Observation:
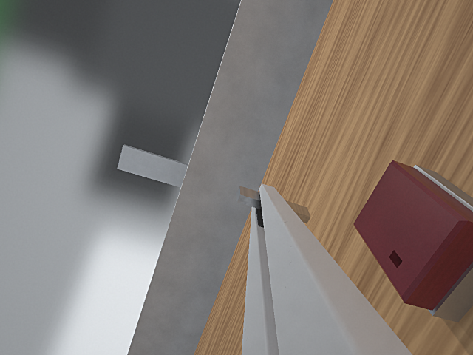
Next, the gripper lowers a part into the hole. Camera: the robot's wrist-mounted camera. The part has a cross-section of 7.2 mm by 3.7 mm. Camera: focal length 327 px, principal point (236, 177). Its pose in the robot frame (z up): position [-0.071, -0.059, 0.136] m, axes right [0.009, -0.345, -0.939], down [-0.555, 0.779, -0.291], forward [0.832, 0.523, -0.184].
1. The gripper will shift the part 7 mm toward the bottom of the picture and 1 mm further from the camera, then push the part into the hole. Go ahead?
Not yet. Twist the part 3° anticlockwise, as seen from its tail end. Then make that move, and push it straight in.
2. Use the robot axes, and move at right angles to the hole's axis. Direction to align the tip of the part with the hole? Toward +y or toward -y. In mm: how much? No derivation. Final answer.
+y, 7 mm
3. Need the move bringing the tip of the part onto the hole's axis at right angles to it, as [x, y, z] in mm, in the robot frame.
[-3.3, 6.7, 0.0]
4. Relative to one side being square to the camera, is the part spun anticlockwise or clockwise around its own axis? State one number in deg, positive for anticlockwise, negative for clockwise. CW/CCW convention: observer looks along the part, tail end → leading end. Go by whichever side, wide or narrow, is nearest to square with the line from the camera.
-29
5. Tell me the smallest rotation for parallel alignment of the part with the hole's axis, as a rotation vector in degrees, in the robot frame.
[-1, 0, 0]
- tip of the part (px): (306, 215)
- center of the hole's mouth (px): (395, 259)
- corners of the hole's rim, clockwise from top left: (393, 249), (402, 261), (397, 268), (388, 257)
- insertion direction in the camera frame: [0.94, 0.29, 0.18]
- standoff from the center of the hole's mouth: 48 mm
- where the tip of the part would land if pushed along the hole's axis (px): (401, 243)
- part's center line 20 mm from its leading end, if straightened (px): (263, 202)
